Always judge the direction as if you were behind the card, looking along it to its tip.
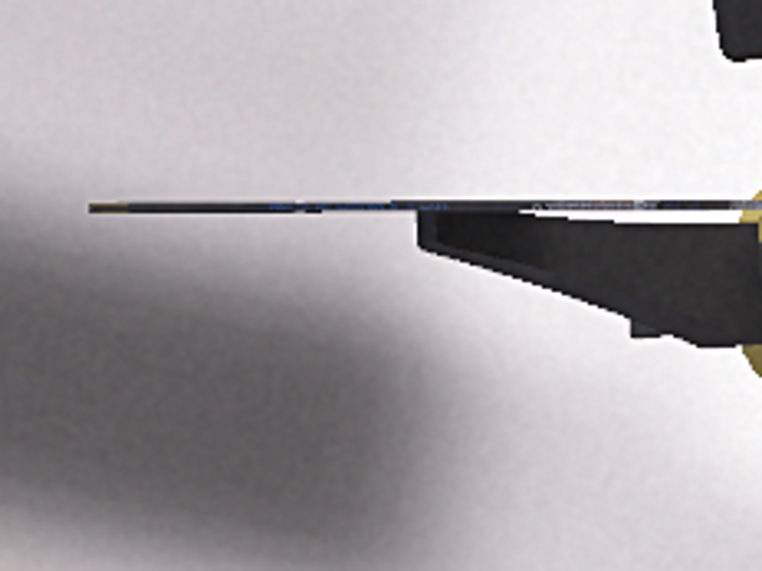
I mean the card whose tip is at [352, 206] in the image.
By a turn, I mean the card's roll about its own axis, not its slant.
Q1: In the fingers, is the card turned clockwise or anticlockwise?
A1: Anticlockwise
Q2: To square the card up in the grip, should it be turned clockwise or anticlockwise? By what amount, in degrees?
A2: Clockwise, 7 deg
